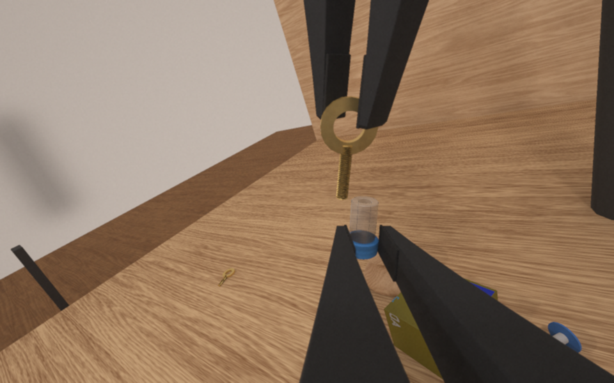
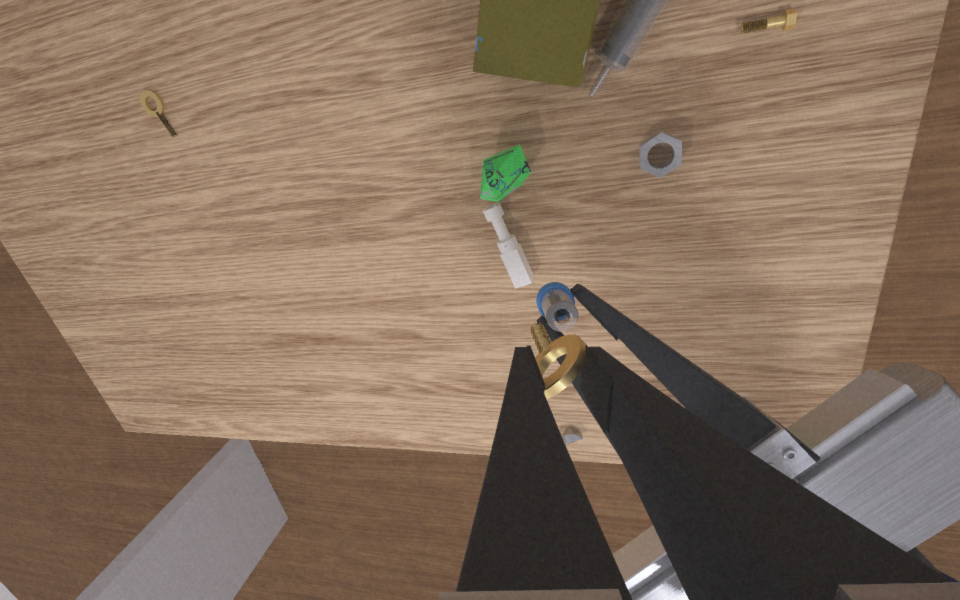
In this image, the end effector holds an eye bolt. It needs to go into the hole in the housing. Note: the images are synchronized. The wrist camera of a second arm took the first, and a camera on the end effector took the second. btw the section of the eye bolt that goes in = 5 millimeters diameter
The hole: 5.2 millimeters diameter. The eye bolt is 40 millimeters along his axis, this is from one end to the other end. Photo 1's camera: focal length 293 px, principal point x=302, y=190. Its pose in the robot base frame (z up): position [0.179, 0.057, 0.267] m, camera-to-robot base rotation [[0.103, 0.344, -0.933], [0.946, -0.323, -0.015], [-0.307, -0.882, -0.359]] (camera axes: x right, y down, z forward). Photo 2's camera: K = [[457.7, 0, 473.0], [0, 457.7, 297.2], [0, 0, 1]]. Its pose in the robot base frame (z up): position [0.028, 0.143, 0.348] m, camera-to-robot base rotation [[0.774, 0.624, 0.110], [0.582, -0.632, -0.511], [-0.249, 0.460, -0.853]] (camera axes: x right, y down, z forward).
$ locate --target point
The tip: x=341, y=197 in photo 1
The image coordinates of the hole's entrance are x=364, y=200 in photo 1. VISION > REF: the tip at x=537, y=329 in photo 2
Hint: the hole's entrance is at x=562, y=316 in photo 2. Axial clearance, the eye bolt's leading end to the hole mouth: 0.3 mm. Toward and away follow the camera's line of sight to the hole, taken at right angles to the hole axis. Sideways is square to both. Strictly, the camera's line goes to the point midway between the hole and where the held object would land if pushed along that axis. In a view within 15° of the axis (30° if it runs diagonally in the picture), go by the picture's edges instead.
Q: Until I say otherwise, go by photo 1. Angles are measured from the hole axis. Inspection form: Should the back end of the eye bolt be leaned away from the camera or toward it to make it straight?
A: The back end should be leaned 4° away from the camera.
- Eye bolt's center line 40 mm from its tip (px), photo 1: x=351, y=97
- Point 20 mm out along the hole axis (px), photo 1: x=368, y=152
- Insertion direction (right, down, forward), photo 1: [0.00, 0.94, 0.35]
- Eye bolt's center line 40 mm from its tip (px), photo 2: x=561, y=383
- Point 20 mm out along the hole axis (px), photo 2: x=571, y=335
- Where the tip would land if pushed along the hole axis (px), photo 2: x=537, y=328
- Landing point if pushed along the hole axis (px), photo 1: x=341, y=198
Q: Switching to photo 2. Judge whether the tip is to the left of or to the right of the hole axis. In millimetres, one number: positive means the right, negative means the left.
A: -9
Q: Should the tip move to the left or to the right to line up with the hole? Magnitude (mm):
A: Right, 9 mm
